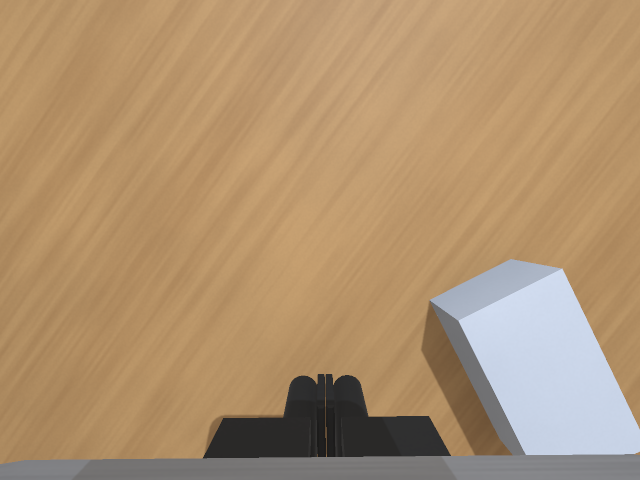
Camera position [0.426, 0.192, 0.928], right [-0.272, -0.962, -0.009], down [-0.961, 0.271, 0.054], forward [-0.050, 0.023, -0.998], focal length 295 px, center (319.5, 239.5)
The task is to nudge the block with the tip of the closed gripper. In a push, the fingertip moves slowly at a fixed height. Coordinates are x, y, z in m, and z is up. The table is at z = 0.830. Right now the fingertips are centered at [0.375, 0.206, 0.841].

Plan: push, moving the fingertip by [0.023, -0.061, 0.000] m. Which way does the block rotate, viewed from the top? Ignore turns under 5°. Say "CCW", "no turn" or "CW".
CW

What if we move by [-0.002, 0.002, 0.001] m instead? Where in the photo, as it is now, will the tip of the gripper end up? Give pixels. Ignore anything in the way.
[319, 408]
